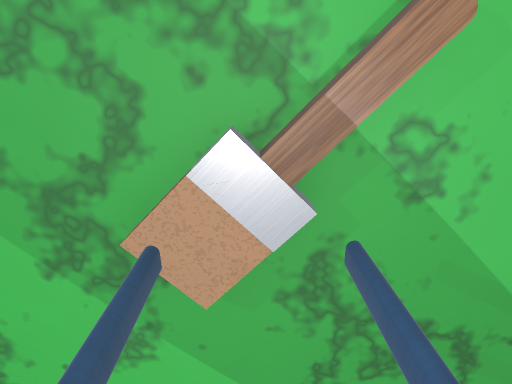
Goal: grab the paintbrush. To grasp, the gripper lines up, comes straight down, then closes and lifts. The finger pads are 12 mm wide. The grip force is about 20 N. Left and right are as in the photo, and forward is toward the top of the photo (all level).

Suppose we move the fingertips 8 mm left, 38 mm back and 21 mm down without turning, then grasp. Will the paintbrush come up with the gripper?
No.
